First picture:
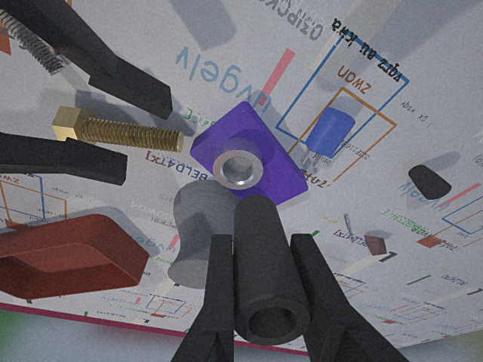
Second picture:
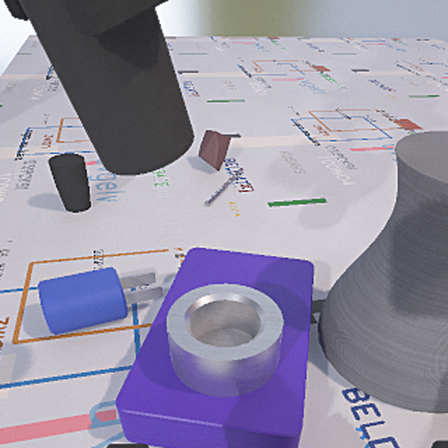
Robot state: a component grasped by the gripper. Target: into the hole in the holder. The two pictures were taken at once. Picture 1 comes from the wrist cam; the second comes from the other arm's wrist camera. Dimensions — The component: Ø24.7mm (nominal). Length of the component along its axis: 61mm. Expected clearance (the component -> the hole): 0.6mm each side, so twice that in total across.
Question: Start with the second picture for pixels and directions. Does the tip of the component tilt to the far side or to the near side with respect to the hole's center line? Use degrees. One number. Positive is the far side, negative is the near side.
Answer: 8
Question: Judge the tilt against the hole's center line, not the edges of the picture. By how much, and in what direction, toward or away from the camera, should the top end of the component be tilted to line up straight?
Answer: 8° away from the camera
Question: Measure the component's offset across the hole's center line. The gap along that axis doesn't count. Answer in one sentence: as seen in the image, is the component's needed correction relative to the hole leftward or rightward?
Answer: Its needed correction is rightward.
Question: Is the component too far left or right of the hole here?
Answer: left
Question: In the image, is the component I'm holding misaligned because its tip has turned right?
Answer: Yes
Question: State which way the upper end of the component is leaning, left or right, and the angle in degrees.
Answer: Left, 14 degrees
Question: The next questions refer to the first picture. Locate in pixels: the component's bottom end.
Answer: (255, 213)
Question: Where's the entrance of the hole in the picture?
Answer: (237, 171)
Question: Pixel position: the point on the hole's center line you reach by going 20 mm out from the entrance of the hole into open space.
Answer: (237, 187)
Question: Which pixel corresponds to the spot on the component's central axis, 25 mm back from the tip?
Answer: (260, 243)
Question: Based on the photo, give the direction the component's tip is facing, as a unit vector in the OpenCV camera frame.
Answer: [-0.03, -0.41, 0.91]
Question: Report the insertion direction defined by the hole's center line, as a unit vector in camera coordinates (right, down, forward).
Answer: [0.01, -0.65, 0.76]
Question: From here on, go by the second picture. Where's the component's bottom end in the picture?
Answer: (148, 147)
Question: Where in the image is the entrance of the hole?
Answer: (225, 318)
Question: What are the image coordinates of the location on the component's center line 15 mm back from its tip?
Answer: (123, 85)
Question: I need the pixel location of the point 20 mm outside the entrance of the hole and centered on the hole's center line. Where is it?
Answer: (225, 272)
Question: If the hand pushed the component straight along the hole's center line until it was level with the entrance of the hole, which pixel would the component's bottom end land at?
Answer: (169, 321)
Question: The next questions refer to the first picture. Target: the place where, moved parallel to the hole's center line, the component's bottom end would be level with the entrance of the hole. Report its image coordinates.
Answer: (252, 154)
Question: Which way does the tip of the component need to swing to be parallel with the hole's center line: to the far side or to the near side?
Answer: near side
